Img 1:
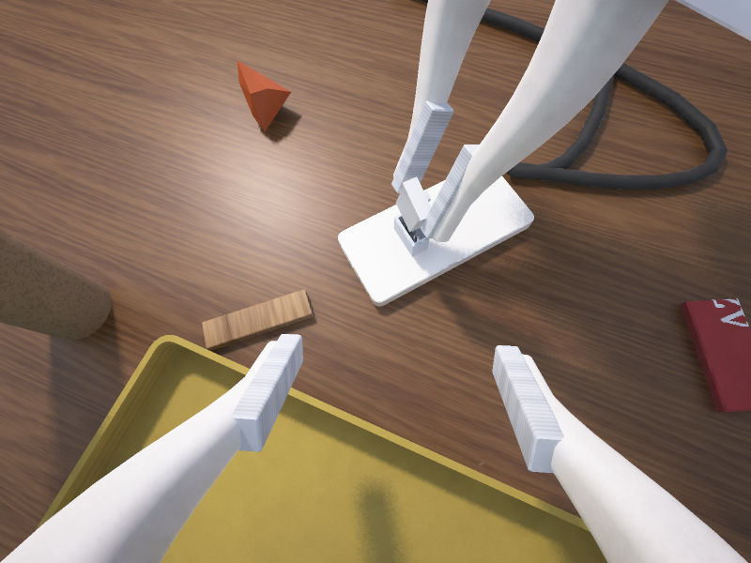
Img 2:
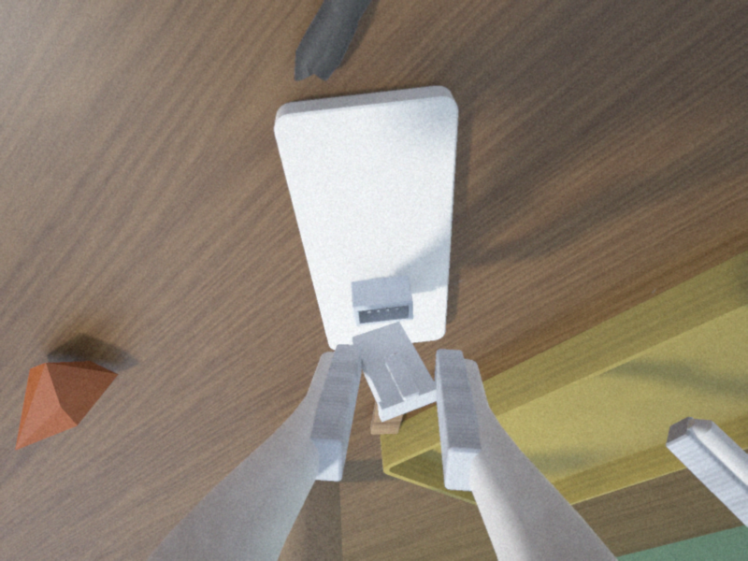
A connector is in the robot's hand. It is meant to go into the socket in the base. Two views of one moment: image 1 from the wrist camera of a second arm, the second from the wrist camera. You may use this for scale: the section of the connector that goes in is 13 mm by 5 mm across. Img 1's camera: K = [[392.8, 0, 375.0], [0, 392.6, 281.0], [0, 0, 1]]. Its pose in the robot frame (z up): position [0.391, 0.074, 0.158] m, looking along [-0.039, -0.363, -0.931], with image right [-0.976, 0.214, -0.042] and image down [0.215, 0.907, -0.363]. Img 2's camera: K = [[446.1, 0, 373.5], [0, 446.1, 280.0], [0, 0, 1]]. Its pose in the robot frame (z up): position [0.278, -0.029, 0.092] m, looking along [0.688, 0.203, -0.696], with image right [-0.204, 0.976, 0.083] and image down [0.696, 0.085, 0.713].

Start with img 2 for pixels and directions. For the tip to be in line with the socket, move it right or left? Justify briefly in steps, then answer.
Tip at (375, 334), socket at (383, 314)
Gap along the axis ≈ 5.9 mm
Pushed straight in, it lands at (373, 316)
Its miss has a component of 10.0 px left
Scale that way ≈ 3.76 px/mm
Offset = 10.0 / 3.76 = 2.7 mm
Answer: right
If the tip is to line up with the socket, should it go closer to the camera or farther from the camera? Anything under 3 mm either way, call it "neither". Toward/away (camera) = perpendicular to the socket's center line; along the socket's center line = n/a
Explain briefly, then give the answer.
Img 2: tip at (375, 334), socket at (383, 314)
Img 1: tip at (408, 215), socket at (411, 227)
Let g be the gap along the axis, d the offset away from img 2's camera, and s the offset to the right in img 2
s ≈ -2.7 mm
In img 2 it looks 4.7 mm out along the axis: 0.77 g + 0.64 d + 0.01 s = 4.7
In img 1 it looks 4.6 mm out along the axis: 0.49 g - 0.5 d - 0.71 s = 4.6
Solving: g = 5.8 mm, d = 0.4 mm
Answer: neither
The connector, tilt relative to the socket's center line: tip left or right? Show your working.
Tip at (375, 334)
20 mm back along its center line: (408, 399)
If it were straight, that would be at (383, 404)
The difference has a component of 25.9 px right
At about 4.41 px/mm, that's 25.9 / 4.41 = 5.9 mm
Its rear end leans asin(5.9 / 20) = 17° that way, so its tip points left
Answer: left
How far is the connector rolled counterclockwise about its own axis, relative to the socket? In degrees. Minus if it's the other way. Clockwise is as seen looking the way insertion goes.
-4
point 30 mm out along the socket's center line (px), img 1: (415, 183)
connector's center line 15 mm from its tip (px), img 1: (415, 204)
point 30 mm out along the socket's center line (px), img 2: (397, 419)
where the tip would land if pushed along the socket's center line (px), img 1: (407, 222)
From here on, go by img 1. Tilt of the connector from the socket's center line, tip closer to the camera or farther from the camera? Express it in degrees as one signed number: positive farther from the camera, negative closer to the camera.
15
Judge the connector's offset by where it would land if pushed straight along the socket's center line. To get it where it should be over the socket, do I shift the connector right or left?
right
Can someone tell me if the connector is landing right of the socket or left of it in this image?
It's landing left of it.
